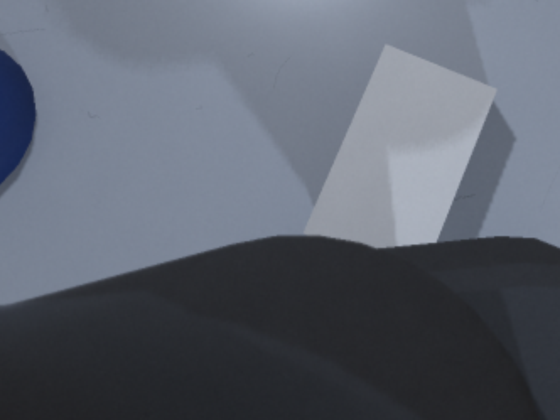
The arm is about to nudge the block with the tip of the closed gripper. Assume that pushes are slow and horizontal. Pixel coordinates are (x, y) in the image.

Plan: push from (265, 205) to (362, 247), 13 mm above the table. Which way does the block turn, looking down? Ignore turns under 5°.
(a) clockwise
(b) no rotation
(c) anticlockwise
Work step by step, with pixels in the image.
In the image, it goes mostly right.
The center of mass is at (405, 161).
The push's line passes below the center of mass.
Pushing right, below the center of mass, turns it counterclockwise.
Answer: c
